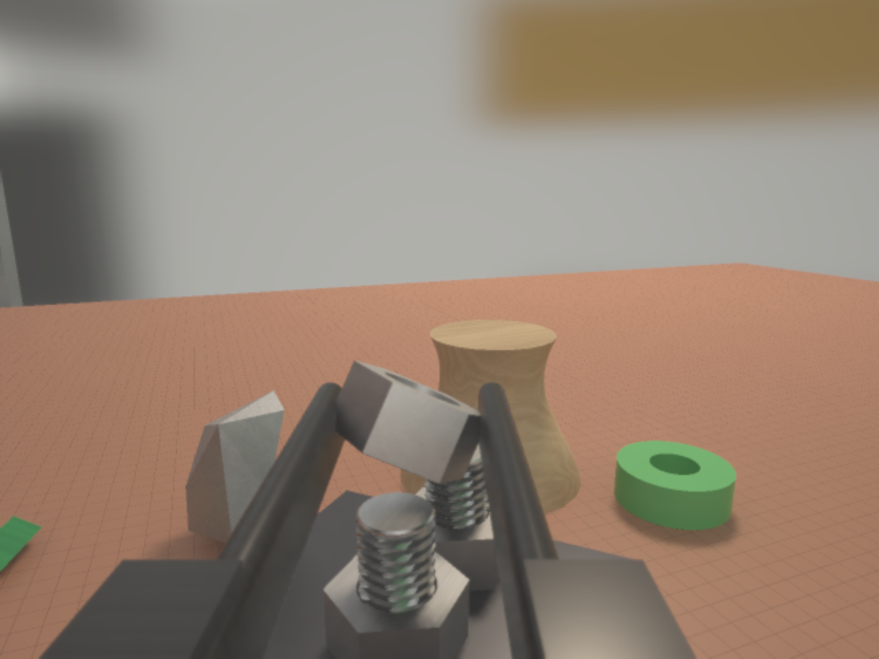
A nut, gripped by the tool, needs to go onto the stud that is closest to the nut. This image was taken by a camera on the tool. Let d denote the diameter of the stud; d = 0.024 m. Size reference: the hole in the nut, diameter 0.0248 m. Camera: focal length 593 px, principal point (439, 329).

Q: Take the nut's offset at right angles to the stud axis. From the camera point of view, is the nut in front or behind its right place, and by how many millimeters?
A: Behind, 5 mm
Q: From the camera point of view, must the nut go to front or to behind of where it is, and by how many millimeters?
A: To front, 5 mm
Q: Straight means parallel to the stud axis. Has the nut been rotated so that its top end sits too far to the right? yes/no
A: yes
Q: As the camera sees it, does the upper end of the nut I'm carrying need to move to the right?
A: No
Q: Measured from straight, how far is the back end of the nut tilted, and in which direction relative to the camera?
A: 13°, away from the camera
